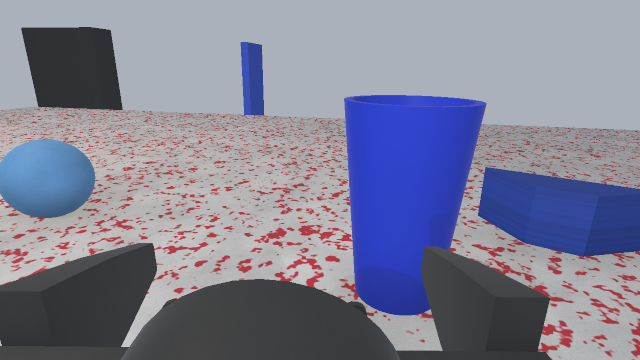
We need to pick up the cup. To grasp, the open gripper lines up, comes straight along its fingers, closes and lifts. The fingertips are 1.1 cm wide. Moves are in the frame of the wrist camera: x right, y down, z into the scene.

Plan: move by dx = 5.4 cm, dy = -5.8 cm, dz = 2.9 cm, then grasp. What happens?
It's held firmly, and lifts cleanly.

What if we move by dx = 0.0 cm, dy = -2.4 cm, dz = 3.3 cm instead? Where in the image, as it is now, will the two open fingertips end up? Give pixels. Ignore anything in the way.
[190, 186] and [400, 188]

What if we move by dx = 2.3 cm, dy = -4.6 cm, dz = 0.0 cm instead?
[221, 125] and [487, 129]
